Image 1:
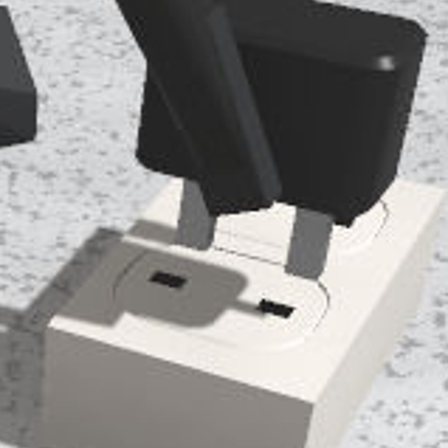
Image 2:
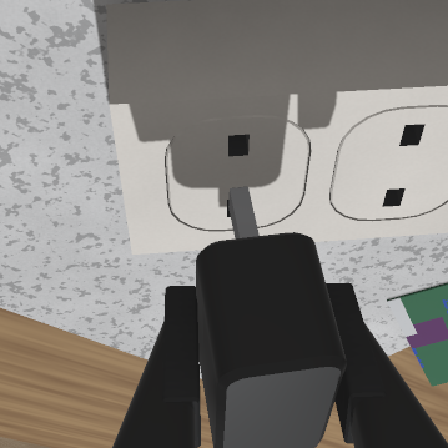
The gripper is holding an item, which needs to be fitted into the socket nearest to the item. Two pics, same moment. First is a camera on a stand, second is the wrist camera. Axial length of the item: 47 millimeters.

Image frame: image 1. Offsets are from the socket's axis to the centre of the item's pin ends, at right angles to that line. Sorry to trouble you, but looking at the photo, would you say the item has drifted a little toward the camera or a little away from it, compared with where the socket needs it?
toward

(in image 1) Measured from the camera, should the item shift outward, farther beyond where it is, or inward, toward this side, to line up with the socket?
Outward

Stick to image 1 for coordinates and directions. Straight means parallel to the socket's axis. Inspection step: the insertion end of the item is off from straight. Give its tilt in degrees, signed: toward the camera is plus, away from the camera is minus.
4°

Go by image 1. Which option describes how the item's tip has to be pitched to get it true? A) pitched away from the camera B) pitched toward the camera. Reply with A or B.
A

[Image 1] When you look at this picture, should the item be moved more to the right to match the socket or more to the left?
left

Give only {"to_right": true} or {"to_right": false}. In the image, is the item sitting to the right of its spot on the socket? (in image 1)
{"to_right": true}
